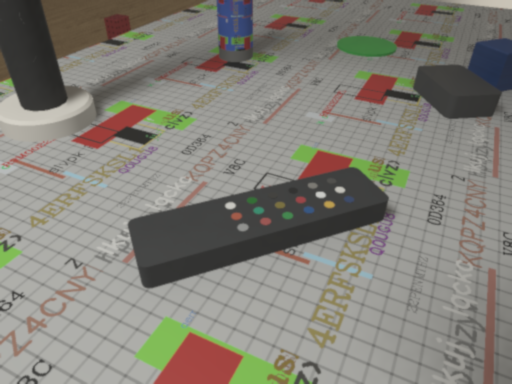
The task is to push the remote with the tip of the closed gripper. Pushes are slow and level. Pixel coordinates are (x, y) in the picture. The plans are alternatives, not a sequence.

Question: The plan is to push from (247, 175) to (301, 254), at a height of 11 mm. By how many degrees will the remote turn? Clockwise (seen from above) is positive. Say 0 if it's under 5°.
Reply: 45

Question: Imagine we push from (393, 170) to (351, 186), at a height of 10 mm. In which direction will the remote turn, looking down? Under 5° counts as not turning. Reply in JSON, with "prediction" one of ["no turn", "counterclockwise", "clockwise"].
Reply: {"prediction": "no turn"}

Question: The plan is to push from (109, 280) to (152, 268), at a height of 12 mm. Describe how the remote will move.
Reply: It slides along with almost no turn.

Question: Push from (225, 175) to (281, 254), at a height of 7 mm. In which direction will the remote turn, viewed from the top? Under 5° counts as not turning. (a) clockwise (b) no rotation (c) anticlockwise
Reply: c

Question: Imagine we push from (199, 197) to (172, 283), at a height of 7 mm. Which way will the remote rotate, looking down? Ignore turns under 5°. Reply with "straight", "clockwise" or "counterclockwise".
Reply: counterclockwise

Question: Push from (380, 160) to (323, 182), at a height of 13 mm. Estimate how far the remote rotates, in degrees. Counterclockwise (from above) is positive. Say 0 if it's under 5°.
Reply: 0

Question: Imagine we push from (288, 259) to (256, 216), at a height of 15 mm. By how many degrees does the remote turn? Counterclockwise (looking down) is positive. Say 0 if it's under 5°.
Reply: -15

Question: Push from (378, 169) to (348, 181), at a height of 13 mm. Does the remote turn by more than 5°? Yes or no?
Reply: No

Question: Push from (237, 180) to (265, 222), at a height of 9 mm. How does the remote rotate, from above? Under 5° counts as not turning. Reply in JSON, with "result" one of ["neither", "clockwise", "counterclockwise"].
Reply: {"result": "neither"}
